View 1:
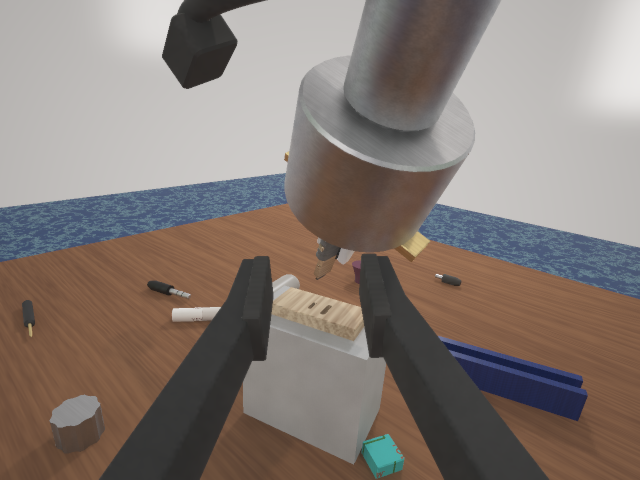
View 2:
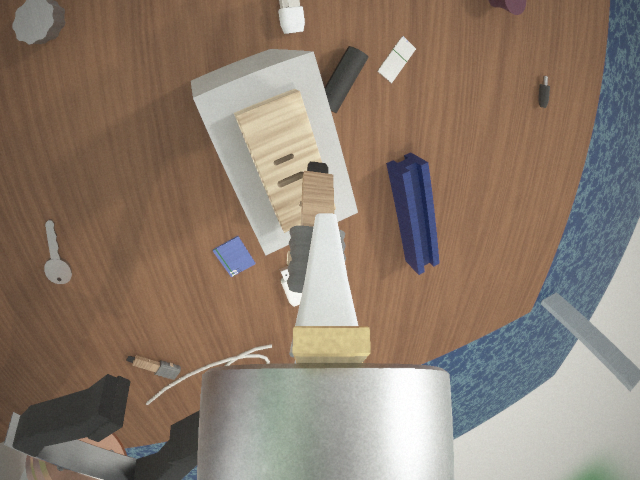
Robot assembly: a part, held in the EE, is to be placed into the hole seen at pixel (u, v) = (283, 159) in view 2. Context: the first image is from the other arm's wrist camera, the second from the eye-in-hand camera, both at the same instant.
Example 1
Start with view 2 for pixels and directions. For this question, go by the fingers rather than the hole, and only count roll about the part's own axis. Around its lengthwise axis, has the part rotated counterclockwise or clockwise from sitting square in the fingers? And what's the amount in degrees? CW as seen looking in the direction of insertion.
11° clockwise
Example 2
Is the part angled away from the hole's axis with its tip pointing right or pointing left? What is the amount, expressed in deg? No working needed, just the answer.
18° right
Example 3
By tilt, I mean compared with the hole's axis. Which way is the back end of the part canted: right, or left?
It's canted left.
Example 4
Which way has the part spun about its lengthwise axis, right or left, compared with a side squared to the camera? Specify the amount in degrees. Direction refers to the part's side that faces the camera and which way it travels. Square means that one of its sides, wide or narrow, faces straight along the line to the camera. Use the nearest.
11° right
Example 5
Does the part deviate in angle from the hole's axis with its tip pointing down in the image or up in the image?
up
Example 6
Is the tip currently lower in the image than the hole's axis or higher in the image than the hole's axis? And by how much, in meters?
0.0029 m higher
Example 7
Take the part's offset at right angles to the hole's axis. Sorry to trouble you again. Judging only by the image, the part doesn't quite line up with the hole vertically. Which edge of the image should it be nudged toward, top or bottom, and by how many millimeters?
Bottom, 2.9 mm
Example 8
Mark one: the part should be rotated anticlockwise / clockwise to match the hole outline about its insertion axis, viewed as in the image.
anticlockwise
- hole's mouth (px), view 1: [312, 305]
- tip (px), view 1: [320, 277]
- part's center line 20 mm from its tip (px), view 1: [325, 262]
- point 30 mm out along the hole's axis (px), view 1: [314, 266]
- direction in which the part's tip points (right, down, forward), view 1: [-0.19, 0.57, 0.80]
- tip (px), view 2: [317, 163]
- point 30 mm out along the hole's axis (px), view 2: [304, 183]
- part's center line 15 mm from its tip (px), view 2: [317, 191]
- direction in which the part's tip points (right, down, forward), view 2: [0.00, -0.88, 0.47]
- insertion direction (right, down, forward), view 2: [-0.35, -0.51, 0.78]
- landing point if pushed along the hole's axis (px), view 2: [304, 150]
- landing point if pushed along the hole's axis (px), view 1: [318, 299]
